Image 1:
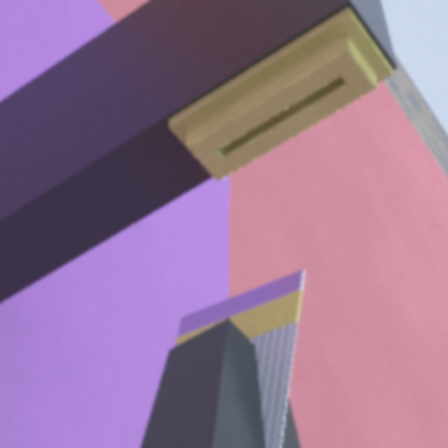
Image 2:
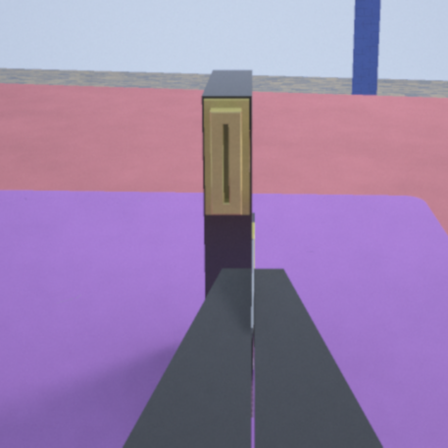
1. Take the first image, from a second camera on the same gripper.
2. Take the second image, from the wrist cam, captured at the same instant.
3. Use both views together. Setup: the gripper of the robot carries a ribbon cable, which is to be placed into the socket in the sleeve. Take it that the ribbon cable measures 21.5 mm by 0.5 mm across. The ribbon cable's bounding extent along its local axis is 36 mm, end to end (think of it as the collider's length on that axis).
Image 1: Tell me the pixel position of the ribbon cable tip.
(241, 294)
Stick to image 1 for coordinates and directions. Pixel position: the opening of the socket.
(280, 118)
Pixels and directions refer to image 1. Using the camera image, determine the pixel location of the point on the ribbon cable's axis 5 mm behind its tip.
(236, 320)
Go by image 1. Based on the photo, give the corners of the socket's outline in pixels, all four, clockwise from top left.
(217, 151), (341, 77), (346, 84), (223, 157)
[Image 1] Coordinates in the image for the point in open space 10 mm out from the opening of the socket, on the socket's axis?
(284, 155)
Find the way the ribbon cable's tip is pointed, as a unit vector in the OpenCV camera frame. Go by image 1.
[0.15, -0.70, 0.70]
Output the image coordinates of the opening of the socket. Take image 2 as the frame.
(226, 164)
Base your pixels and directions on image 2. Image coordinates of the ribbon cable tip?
(253, 251)
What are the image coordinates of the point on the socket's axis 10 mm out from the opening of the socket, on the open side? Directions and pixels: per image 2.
(224, 176)
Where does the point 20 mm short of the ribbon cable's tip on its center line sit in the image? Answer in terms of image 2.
(253, 312)
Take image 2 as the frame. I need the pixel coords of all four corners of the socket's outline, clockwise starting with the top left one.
(222, 124), (228, 124), (229, 203), (223, 203)
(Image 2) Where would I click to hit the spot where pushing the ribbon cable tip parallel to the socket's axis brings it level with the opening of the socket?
(253, 210)
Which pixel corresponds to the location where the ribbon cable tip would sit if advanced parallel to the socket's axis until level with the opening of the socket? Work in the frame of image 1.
(237, 192)
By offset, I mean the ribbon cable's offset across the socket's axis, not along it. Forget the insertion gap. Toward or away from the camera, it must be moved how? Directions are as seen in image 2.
Toward the camera
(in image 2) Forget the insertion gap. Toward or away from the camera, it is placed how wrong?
Too far away from the camera
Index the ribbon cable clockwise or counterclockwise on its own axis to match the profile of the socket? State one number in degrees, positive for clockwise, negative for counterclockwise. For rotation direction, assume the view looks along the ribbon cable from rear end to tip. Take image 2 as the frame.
0
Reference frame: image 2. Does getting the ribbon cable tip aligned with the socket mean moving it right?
No
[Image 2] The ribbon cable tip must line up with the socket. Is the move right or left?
Left
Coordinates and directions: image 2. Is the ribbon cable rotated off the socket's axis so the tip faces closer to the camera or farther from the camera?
Closer
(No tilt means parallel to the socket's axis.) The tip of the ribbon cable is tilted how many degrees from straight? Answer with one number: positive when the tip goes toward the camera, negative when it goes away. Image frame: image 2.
+10°
